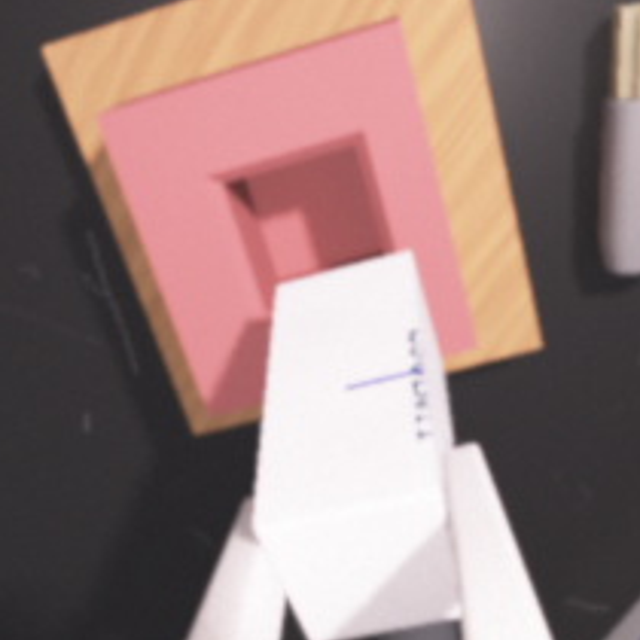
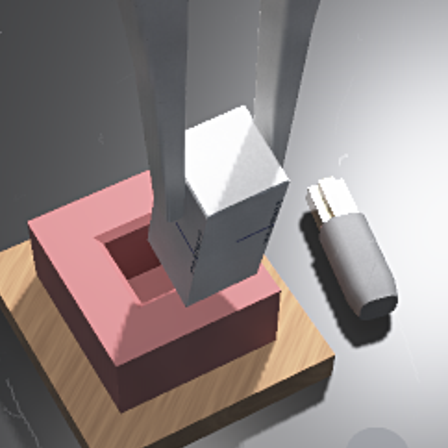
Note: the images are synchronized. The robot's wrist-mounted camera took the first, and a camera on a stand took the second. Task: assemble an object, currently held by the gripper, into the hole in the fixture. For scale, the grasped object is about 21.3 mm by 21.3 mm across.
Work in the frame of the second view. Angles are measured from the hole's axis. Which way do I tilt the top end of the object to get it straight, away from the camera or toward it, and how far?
Away from the camera, 13 degrees
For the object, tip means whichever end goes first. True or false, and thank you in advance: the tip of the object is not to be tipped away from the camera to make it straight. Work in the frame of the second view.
True
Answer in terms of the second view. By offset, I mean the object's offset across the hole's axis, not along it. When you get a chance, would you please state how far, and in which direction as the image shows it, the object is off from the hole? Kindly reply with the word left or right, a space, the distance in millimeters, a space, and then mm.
right 11.5 mm
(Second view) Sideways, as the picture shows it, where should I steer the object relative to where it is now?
Further left
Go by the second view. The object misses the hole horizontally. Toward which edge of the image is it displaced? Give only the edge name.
right
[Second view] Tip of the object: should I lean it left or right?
Right.
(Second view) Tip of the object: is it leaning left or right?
Left.
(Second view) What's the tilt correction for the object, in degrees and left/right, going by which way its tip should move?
5° right
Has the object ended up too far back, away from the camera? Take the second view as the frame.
No
